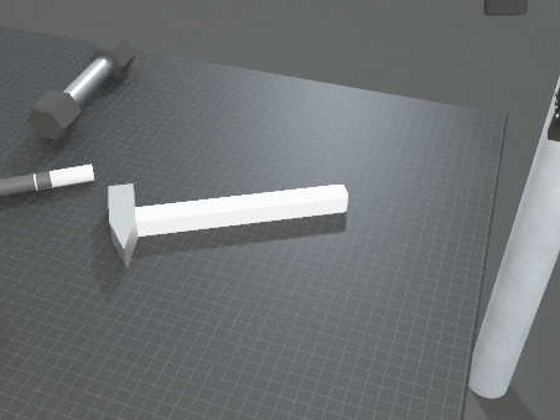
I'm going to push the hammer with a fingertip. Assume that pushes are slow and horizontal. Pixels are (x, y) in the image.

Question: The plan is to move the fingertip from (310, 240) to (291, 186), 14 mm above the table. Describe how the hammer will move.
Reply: It slides, and turns counterclockwise by about 15° (seen from above).
